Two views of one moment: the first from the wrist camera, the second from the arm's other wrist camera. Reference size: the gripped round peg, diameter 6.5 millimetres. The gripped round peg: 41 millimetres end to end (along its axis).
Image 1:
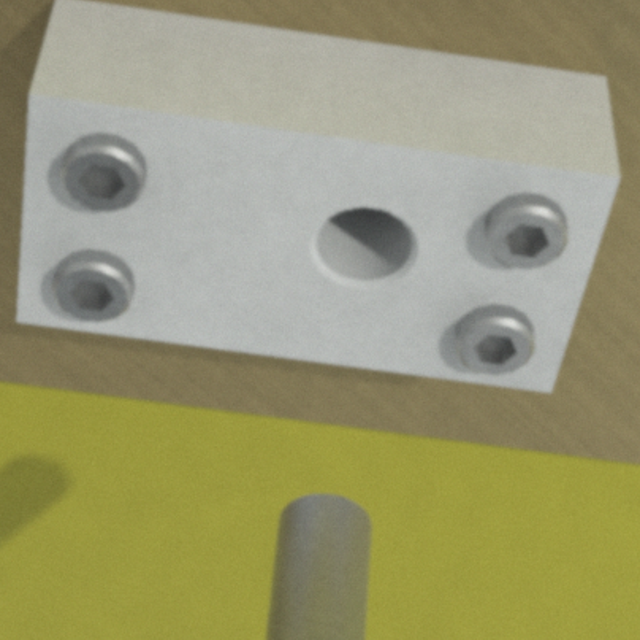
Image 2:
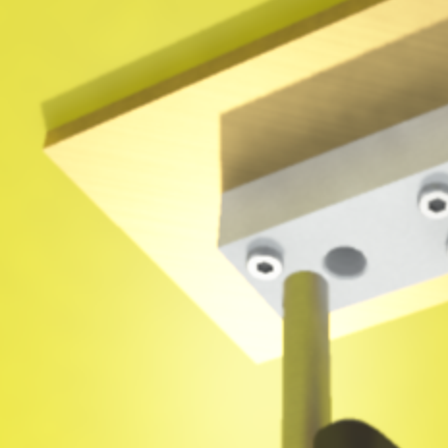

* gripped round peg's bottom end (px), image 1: (325, 525)
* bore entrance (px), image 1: (364, 248)
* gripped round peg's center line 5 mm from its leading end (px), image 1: (320, 582)
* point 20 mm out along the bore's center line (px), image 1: (357, 456)
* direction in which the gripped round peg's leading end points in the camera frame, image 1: [0.06, -0.63, 0.77]
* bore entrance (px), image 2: (345, 263)
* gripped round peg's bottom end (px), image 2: (306, 286)
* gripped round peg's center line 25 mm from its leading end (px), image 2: (306, 430)
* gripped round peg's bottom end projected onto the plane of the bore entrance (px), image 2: (307, 210)
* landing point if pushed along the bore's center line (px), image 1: (332, 371)
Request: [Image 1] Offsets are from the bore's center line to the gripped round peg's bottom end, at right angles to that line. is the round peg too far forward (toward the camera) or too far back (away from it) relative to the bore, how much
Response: too far back, 12.4 mm
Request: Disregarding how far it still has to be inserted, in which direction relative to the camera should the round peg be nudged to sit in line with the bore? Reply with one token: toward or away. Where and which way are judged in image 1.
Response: toward
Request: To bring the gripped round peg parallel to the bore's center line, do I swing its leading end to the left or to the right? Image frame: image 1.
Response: left
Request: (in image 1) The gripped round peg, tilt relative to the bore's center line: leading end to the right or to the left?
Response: right
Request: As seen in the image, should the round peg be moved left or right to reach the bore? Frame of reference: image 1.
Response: Right
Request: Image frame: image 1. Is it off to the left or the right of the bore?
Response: left
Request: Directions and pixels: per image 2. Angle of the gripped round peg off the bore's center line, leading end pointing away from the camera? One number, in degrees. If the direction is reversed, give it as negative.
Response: 1
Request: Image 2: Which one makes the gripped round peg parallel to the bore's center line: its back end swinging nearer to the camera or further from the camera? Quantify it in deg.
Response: further, 1°
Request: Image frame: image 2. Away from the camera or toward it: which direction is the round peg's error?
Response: Toward the camera.
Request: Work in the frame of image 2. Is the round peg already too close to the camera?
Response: Yes
